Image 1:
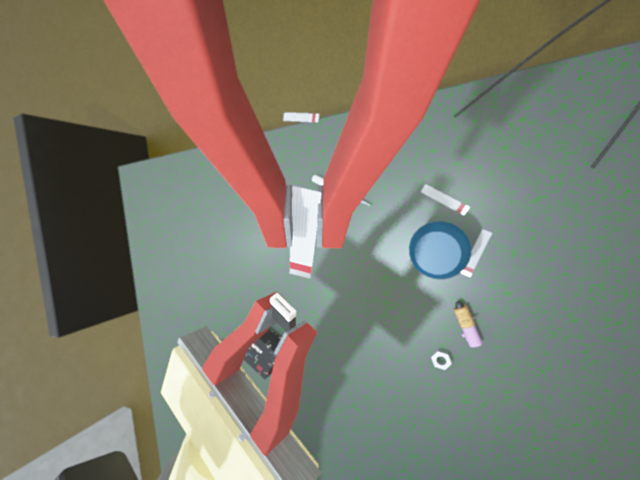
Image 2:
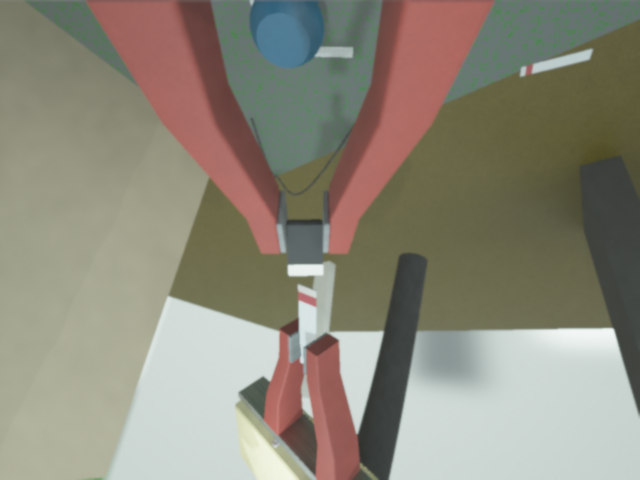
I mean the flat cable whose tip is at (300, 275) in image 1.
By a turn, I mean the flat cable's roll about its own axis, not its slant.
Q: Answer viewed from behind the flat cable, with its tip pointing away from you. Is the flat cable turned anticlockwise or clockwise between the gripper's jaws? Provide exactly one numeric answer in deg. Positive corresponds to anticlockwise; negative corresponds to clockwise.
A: -14

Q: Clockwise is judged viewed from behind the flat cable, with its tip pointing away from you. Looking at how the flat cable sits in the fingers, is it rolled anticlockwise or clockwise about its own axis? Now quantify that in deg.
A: 14° clockwise

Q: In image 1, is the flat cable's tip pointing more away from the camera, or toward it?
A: Away
